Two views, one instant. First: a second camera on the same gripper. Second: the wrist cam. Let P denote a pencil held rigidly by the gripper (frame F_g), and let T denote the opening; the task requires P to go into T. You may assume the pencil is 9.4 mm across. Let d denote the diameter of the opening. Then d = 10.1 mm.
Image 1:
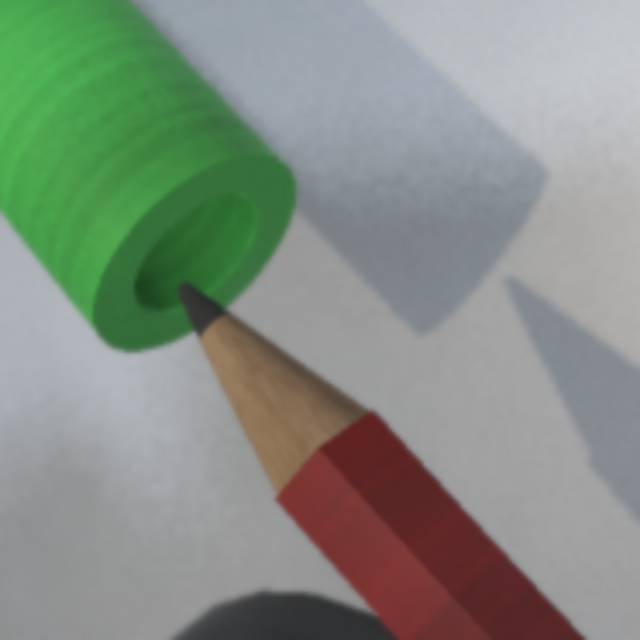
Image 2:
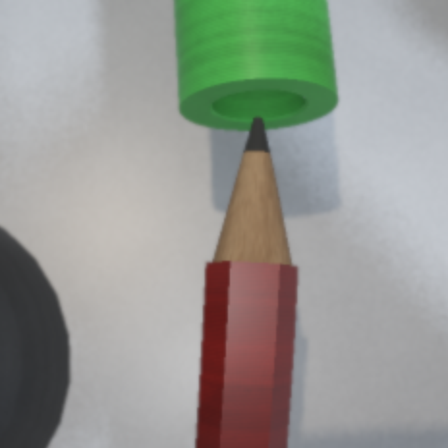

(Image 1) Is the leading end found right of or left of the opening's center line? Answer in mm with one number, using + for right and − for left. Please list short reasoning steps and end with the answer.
Leading end at (181, 286), opening at (197, 256)
Gap along the axis ≈ 2.4 mm
Pushed straight in, it lands at (161, 262)
Its miss has a component of 31.6 px left
Scale that way ≈ 15.07 px/mm
Offset = 31.6 / 15.07 = 2.1 mm
=> -2.1
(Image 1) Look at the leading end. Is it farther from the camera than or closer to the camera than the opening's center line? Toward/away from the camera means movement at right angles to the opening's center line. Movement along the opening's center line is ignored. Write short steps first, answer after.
Image 1: leading end at (181, 286), opening at (197, 256)
Image 2: leading end at (258, 118), opening at (258, 106)
Let g be the gap along the axis, d the offset away from image 1's camera, and s the offset to the right in image 1
s ≈ -2.1 mm
In image 1 it looks 0.7 mm out along the axis: 0.87 g + 0.49 d + 0.01 s = 0.7
In image 2 it looks -0.2 mm across the axis (right is positive): -0.57 d + 0.82 s = -0.2
Solving: g = 2.3 mm, d = -2.7 mm
=> Closer
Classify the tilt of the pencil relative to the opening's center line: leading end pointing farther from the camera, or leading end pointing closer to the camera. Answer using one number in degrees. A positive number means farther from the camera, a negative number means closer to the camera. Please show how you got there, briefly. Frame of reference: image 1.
If it were straight, the pencil would be seen about 61° from end-on
It's seen about 69° from end-on
Its rear end leans 69 - 61 = 8° farther from the camera, so its leading end points closer to the camera
=> -8
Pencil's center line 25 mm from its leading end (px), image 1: (438, 580)
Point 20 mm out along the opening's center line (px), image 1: (390, 466)
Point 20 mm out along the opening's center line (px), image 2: (270, 293)
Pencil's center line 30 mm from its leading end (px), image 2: (243, 412)
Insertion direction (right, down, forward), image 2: [-0.03, -0.99, 0.11]
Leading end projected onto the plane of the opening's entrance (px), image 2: (256, 96)
